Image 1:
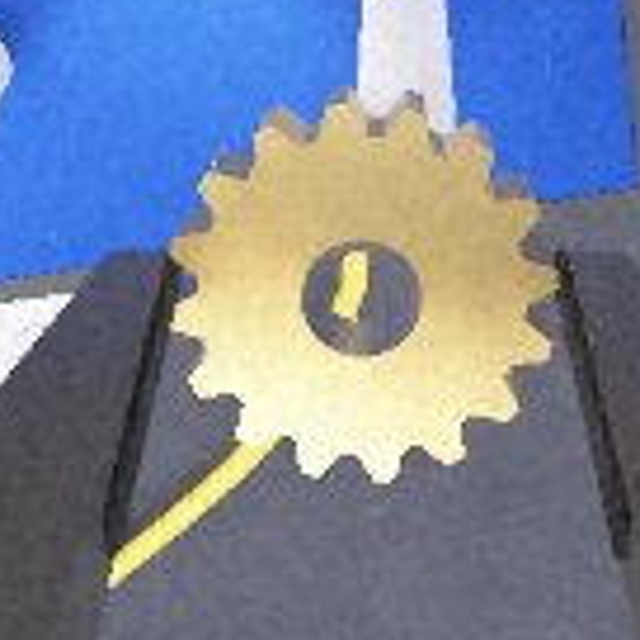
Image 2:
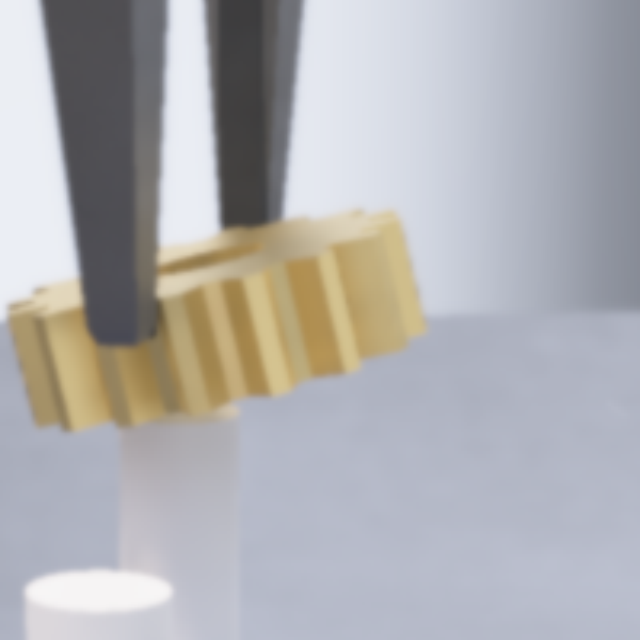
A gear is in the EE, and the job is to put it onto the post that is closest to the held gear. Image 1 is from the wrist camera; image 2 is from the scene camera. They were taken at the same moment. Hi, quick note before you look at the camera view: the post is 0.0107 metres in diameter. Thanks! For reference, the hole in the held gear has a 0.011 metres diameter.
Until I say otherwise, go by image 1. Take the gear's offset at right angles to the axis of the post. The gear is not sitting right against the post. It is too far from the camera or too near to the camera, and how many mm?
Too far from the camera, by 5.7 mm.
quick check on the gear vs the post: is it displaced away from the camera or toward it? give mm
away from the camera, 5.7 mm
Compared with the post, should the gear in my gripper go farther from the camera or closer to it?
It should go closer to the camera.
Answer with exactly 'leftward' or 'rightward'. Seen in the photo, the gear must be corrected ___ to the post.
rightward
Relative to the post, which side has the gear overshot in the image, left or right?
Left
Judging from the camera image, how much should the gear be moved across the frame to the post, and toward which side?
3.8 mm toward the right
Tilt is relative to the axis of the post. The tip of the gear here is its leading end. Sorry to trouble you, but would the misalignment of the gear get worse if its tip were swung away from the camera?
Yes
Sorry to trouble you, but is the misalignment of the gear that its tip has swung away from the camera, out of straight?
Yes
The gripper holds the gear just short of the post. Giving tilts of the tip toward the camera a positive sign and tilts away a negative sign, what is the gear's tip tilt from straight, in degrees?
-14°
